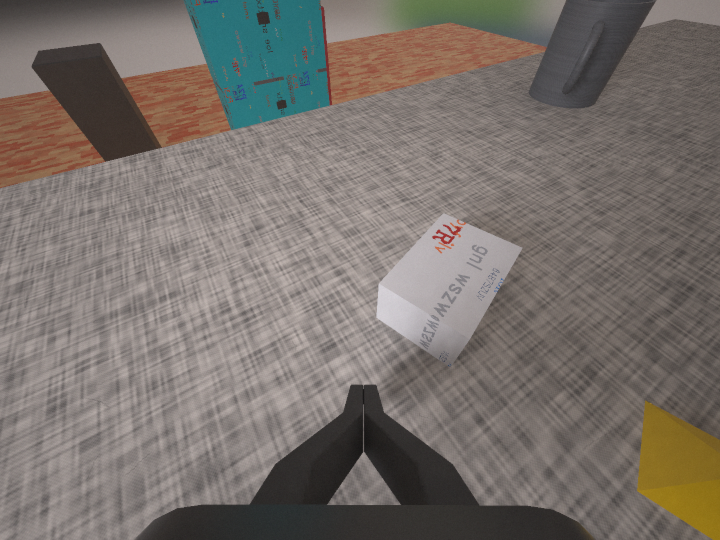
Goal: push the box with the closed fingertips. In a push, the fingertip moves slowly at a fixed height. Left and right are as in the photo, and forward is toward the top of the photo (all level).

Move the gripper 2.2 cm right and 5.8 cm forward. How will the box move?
It slides, and turns clockwise by about 15° (seen from above).

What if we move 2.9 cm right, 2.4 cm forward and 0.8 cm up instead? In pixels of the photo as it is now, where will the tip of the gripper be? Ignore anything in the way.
[421, 347]

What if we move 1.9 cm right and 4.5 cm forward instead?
[396, 318]

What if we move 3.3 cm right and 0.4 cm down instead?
[432, 403]

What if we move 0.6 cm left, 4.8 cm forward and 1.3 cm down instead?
[354, 324]
